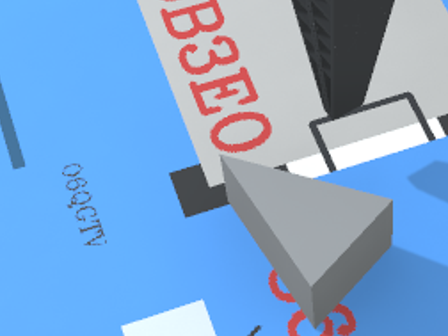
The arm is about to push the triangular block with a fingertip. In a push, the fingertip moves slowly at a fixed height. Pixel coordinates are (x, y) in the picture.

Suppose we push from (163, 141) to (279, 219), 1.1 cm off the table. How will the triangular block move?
It slides along with almost no turn.
